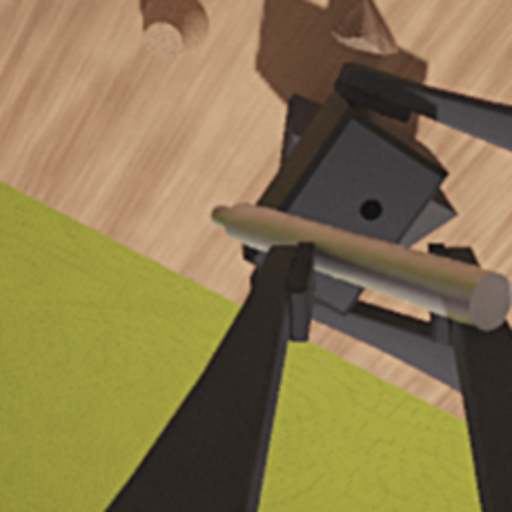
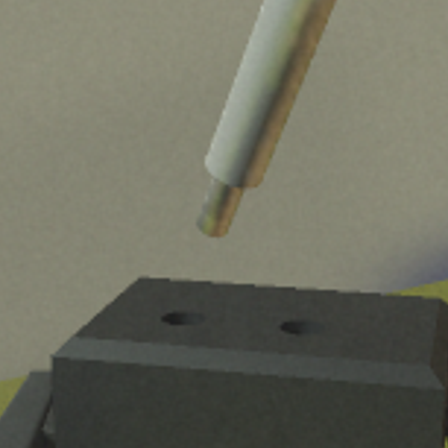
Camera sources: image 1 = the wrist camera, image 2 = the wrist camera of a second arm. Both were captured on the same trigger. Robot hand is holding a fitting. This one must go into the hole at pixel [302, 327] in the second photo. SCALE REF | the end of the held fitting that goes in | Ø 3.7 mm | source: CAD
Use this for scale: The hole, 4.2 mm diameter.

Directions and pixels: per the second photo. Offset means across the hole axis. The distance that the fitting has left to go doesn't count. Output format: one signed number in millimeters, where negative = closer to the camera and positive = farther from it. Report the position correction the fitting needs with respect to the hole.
-24.8
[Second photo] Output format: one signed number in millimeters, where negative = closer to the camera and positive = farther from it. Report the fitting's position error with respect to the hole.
24.8
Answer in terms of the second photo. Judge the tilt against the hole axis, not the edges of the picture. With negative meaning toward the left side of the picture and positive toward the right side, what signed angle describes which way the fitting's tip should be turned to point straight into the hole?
+18°
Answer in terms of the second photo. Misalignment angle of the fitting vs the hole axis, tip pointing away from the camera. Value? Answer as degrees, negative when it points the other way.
22
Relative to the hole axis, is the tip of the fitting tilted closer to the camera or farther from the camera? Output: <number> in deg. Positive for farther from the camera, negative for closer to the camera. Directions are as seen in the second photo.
22
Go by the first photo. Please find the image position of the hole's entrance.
(371, 210)
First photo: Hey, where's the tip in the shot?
(219, 214)
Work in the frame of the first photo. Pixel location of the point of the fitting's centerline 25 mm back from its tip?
(296, 239)
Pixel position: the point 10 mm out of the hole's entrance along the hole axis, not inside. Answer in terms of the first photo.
(380, 230)
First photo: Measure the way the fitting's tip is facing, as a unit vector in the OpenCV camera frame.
[-0.60, -0.13, 0.79]
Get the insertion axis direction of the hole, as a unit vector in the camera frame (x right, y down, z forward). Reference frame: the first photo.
[-0.17, -0.33, 0.93]
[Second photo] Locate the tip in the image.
(211, 227)
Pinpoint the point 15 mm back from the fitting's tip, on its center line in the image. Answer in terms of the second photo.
(256, 113)
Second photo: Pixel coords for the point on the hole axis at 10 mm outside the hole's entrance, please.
(305, 217)
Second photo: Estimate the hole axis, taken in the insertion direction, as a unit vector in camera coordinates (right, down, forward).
[-0.02, 0.95, 0.32]
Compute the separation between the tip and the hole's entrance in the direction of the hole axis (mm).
3.2
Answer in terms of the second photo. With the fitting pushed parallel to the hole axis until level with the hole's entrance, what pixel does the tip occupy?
(211, 255)
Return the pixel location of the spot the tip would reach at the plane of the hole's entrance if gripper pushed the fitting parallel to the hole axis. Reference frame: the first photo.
(220, 208)
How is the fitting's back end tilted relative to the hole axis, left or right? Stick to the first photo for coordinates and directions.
Right
